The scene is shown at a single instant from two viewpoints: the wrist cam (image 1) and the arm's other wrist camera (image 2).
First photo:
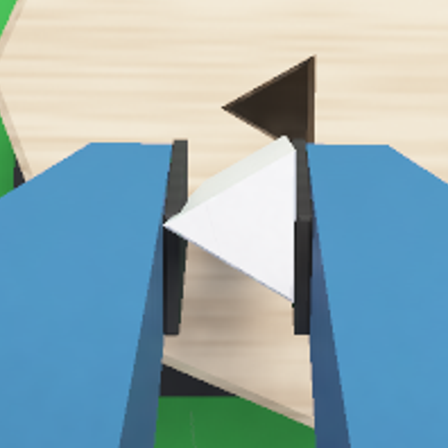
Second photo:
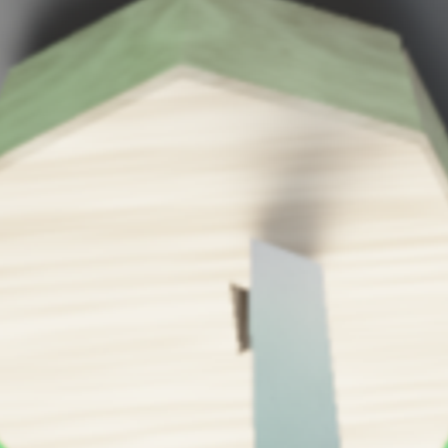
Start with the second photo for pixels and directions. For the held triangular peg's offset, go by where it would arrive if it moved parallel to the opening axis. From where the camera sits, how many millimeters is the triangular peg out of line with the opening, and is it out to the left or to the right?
2.7 mm, to the right

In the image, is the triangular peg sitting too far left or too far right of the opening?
Right

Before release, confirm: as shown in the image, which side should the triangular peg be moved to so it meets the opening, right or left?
Left

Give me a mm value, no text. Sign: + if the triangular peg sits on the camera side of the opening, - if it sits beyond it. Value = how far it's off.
9.8
